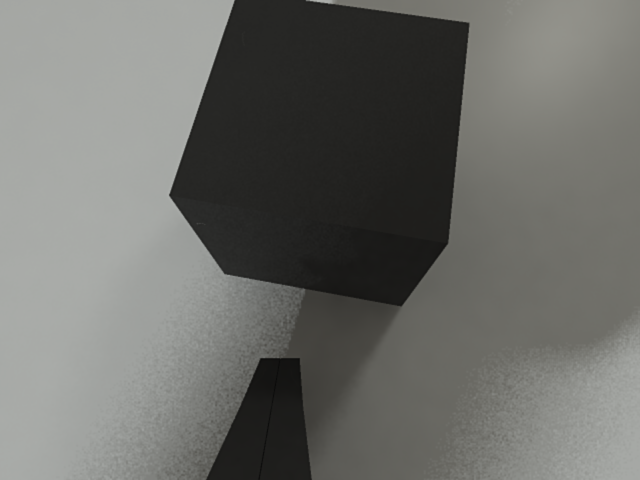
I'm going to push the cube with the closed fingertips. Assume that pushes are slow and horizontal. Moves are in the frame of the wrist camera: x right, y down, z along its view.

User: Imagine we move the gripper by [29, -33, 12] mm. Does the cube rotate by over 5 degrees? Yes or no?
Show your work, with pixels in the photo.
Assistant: The push goes from [282, 382] to [393, 244].
In the photo, it goes mostly up.
The center of mass is at [329, 166]. Projected to the push's height, it's at [328, 198].
The push's line passes right of the center of mass.
Pushing up, right of the center of mass, turns it counterclockwise.
Answer: Yes
